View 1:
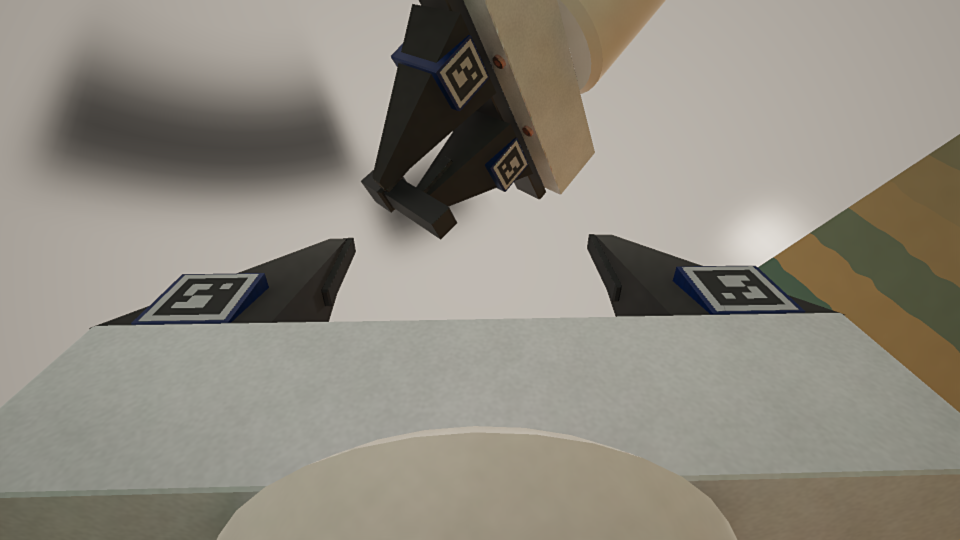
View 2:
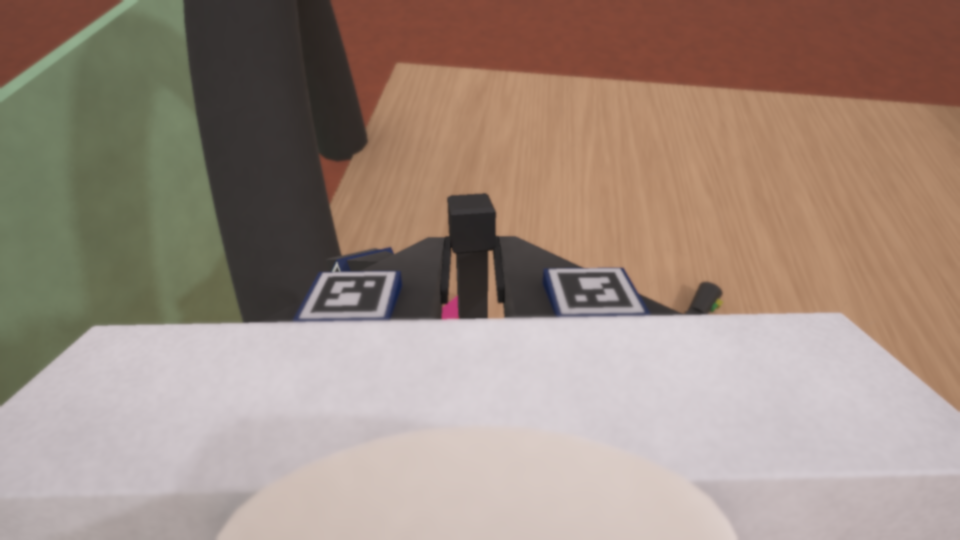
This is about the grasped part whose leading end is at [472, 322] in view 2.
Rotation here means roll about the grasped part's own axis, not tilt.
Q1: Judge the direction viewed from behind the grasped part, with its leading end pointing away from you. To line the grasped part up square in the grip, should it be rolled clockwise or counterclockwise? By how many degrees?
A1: clockwise, 7.6°
